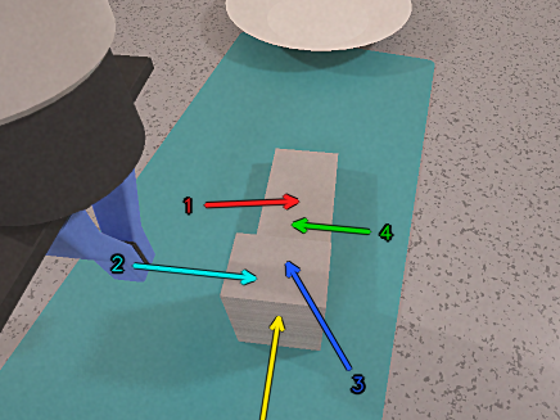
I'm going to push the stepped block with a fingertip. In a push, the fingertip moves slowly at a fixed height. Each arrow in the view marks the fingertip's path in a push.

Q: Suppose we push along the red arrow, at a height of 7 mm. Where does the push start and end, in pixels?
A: From [206, 205] to [296, 201]

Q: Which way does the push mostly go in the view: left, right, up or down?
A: right

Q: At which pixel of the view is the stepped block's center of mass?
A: [289, 255]

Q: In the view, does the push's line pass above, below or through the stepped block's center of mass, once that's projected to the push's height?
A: Above it

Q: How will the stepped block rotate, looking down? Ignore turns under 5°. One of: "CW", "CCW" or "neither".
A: CW
